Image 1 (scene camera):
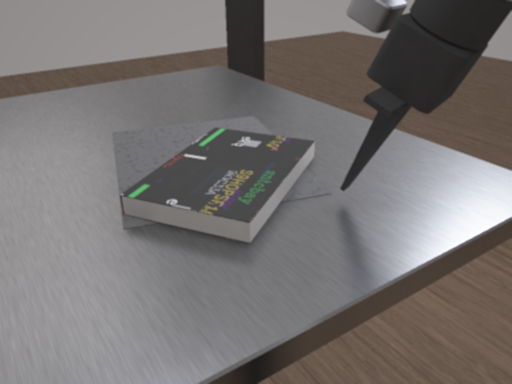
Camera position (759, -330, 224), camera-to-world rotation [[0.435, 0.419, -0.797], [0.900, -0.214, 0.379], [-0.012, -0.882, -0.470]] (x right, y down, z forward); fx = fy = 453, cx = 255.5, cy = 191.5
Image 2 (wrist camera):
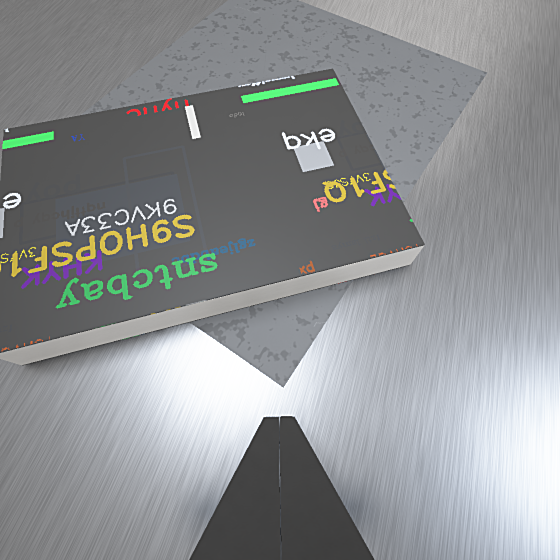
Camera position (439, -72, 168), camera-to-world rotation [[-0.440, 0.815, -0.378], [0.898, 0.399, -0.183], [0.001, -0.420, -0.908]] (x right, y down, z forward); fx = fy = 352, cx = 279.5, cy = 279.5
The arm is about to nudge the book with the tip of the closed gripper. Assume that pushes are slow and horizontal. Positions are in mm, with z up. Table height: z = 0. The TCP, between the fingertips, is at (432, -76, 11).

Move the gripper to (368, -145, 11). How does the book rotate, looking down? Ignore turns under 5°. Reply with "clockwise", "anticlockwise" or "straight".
straight

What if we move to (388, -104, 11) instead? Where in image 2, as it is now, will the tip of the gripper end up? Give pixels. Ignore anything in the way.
(265, 302)
